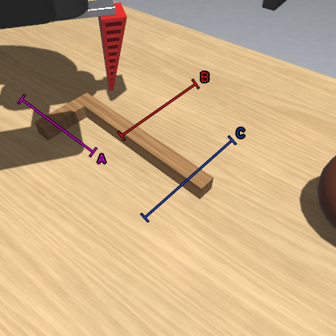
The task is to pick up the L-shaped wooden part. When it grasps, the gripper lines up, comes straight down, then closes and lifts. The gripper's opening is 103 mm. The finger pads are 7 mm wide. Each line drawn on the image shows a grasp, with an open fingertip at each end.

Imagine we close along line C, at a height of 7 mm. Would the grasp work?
Yes.
